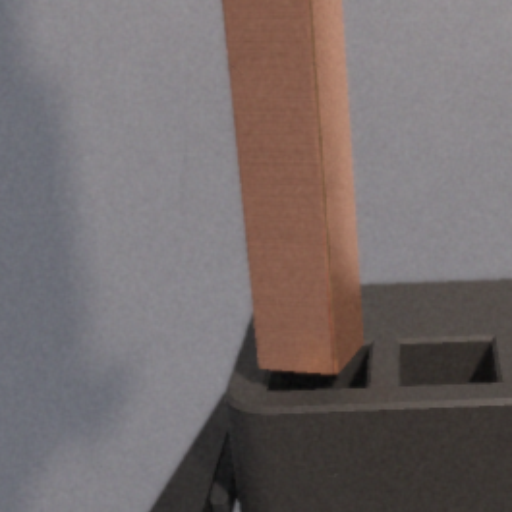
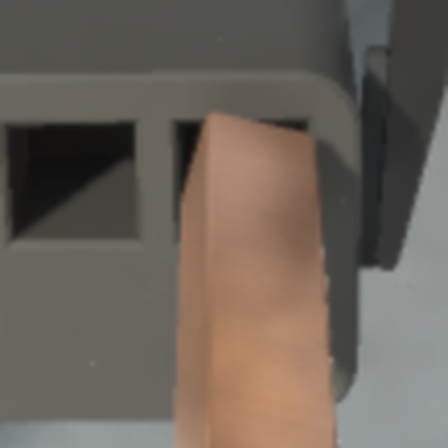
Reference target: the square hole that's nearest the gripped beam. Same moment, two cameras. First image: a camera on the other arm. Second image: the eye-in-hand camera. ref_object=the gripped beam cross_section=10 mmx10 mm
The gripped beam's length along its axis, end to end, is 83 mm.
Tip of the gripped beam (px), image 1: (312, 354)
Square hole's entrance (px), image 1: (319, 364)
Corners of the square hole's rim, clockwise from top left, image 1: (277, 344), (369, 341), (365, 385), (265, 389)
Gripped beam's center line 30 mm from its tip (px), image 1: (291, 102)
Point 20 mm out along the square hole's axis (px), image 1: (306, 209)
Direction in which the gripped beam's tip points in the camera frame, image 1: [0.03, 0.95, 0.32]
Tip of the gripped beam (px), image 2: (248, 171)
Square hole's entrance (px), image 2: (243, 183)
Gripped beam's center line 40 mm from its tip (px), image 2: (253, 428)
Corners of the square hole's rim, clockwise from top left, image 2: (177, 125), (307, 123), (307, 241), (180, 242)
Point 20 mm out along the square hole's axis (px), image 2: (243, 285)
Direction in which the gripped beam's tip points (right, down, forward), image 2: [0.02, -0.55, 0.84]
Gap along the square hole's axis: 2.6 mm
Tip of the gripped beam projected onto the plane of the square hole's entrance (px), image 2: (248, 160)
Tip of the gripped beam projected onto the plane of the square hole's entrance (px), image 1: (314, 373)
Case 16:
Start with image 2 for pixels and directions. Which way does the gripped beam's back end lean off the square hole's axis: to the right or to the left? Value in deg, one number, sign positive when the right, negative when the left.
0
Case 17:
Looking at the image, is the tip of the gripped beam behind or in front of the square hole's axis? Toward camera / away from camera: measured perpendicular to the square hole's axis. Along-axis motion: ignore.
In front
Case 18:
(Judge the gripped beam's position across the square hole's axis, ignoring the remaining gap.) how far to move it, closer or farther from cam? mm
farther, 2.3 mm
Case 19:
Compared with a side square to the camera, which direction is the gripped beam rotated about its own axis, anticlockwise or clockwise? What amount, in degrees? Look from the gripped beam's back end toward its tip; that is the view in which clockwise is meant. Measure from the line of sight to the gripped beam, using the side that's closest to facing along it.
Clockwise, 16 deg
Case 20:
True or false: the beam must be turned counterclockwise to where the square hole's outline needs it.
True
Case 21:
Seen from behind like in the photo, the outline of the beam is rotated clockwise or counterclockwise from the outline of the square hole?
clockwise
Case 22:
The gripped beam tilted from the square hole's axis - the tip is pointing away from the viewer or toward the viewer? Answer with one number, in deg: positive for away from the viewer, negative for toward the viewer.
-4
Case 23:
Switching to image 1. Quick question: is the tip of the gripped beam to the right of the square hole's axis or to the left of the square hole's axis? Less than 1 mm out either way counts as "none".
none
